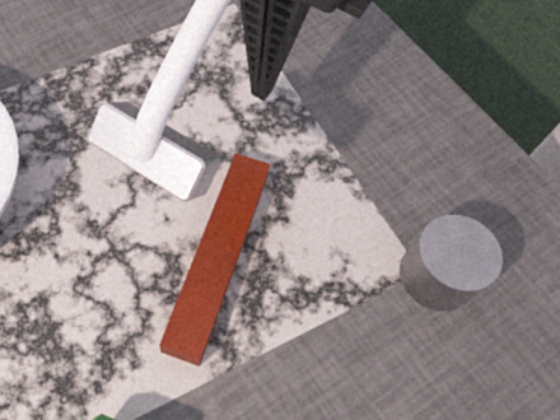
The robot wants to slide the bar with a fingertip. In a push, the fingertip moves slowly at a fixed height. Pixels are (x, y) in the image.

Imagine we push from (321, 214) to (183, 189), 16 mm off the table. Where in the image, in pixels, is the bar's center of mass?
(218, 253)

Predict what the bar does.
It slides, and turns counterclockwise by about 40° (seen from above).
